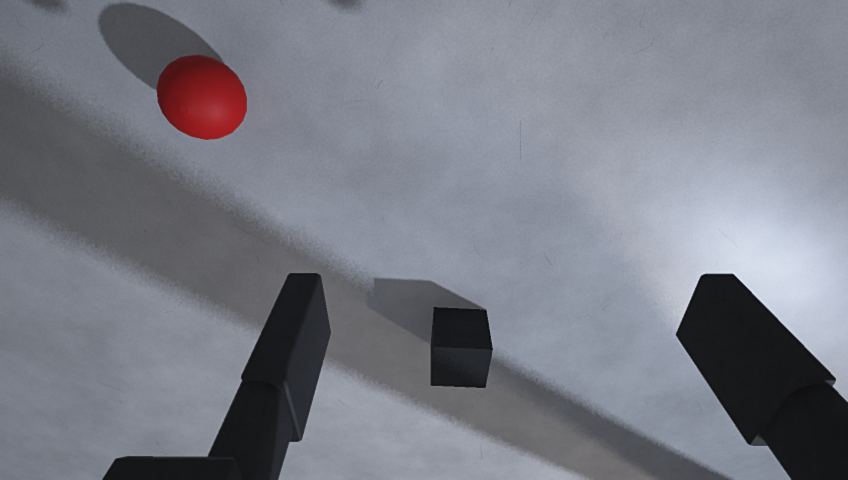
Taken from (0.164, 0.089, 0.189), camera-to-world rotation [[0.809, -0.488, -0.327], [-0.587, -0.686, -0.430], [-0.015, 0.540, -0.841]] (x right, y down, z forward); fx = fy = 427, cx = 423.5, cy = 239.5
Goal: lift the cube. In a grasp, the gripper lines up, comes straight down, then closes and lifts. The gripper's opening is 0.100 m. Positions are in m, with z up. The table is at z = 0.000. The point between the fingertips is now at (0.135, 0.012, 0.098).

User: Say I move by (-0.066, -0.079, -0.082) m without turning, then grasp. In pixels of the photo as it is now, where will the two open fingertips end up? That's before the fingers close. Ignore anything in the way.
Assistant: (365, 344) and (541, 345)

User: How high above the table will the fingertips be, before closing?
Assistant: 0.016 m

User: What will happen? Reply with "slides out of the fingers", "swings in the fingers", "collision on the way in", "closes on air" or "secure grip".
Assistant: secure grip

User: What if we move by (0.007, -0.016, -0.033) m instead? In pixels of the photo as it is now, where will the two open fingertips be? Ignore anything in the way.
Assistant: (390, 261) and (673, 261)

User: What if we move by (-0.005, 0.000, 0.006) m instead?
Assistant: (308, 326) and (677, 328)

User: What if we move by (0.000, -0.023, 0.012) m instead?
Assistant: (375, 382) and (735, 384)
